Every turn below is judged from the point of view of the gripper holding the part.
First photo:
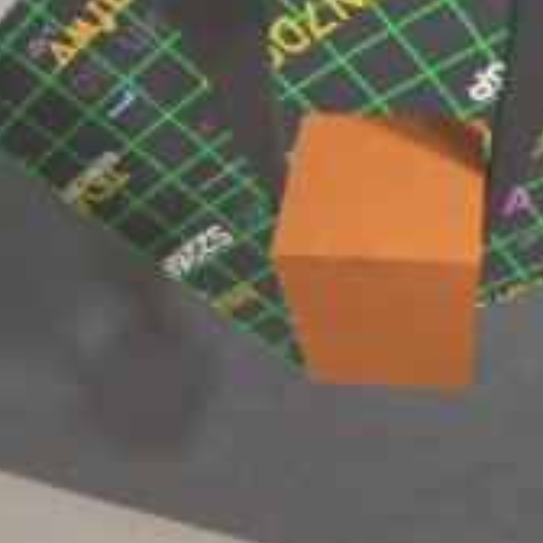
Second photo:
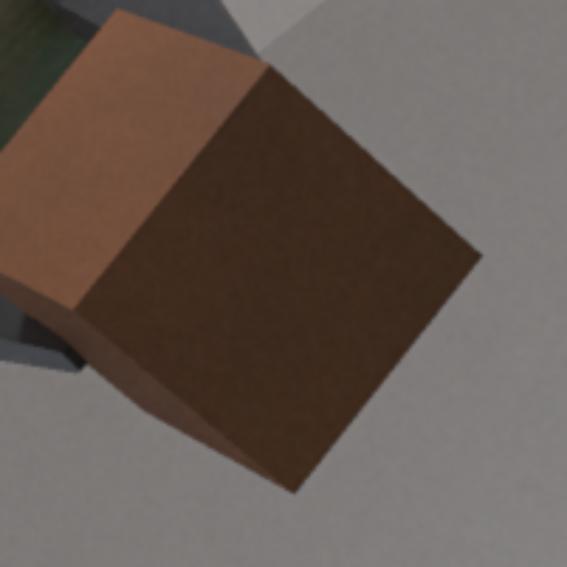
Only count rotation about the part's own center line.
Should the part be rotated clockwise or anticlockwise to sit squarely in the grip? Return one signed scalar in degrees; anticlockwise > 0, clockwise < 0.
6
